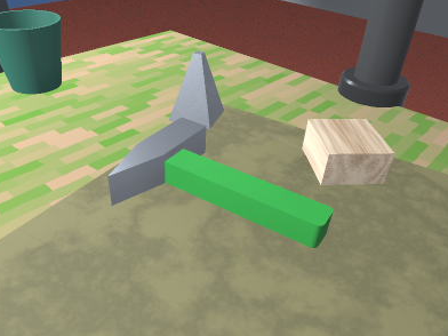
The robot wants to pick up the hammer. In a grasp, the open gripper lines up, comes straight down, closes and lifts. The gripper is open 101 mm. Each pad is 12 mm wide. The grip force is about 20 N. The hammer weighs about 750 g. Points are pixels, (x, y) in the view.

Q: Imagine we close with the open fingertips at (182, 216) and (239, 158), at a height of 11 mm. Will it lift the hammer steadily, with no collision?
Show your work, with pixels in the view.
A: Way in: clear.
The fingers overlap it by 12 mm from their tips.
Width at the pads: 28 mm
Once gripped, the pads press on it about 5° from head-on.
Weight: about 750 g
Center of mass: (169, 157), 54 mm horizontally from the middle of where it's gripped
That's more twist than the pads can resist.
Answer: No
